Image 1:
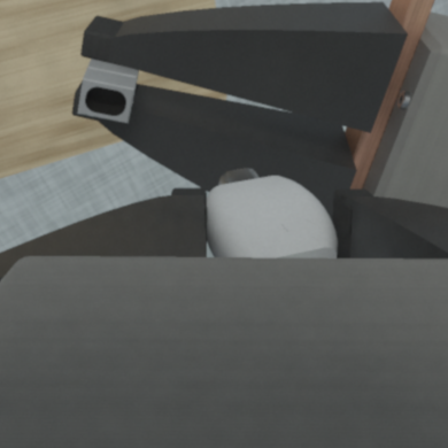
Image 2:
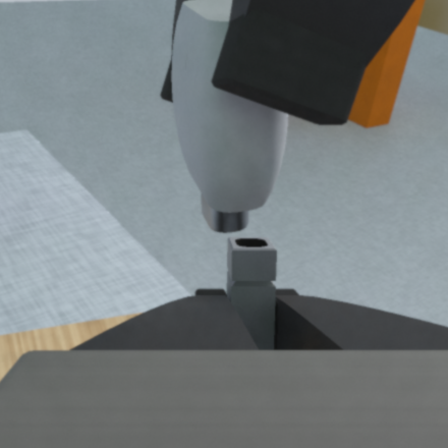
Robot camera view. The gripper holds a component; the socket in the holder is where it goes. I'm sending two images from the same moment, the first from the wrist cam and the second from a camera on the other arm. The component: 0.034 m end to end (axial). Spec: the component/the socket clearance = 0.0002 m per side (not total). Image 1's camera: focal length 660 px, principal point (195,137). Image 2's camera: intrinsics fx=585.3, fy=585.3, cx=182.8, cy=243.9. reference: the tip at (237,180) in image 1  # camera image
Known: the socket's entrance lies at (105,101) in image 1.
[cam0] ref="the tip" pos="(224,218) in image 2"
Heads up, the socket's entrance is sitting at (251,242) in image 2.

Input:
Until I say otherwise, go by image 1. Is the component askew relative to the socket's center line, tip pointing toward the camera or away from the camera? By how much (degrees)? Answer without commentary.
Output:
toward, 5°
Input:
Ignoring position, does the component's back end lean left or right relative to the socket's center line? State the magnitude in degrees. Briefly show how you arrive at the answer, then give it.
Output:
Tip at (237,180)
30 mm back along its center line: (284,256)
If it were straight, that would be at (244,249)
The difference has a component of 42.1 px right
At about 4.52 px/mm, that's 42.1 / 4.52 = 9.3 mm
Its back end leans asin(9.3 / 30) = 18° that way, so its tip points left
So: right, 18°
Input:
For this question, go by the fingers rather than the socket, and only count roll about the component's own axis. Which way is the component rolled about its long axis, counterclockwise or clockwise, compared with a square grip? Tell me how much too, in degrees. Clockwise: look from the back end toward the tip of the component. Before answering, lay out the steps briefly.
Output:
Across its tip, its midline runs from (219,183) to (254,177)
Square in the fingers, that would run from (219,183) to (254,176)
So it's rolled about 1° clockwise
So: clockwise, 1°
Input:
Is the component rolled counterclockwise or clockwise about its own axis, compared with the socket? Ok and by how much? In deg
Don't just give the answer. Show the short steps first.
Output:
Across its tip, its midline runs from (219,183) to (254,177)
Matched to the socket, that would run from (219,179) to (254,180)
So it's rolled about 12° counterclockwise
So: counterclockwise, 12°
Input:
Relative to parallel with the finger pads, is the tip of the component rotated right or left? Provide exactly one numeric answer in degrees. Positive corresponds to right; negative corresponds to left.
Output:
-18
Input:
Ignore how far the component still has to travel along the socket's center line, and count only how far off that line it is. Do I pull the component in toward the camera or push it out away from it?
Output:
Pull it in toward the camera, 14.0 mm.
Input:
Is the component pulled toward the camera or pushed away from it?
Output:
pushed
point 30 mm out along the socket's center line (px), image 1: (89,154)
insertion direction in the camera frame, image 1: [0.00, -0.44, 0.90]
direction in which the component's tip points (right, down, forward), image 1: [-0.30, -0.51, 0.80]
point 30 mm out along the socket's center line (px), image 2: (254,114)
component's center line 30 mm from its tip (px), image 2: (224,40)
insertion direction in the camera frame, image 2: [0.00, 0.98, 0.21]
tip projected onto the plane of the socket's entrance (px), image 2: (223,286)
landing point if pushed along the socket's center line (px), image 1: (234,157)
